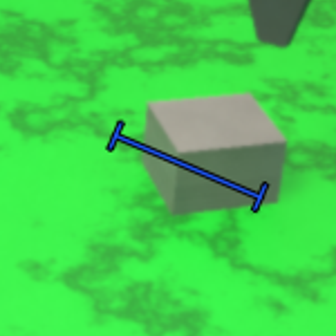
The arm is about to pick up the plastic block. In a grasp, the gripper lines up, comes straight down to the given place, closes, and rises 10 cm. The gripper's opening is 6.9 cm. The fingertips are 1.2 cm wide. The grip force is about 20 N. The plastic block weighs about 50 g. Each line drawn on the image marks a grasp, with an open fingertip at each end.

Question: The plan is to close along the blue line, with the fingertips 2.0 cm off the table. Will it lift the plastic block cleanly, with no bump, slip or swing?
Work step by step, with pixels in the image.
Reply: Open fingertips: (115, 135) and (260, 197)
Way in: clear.
The fingers overlap it by 1.0 cm from their tips.
They meet a corner or a slope.
That's too steep for friction to hold.
Answer: No.
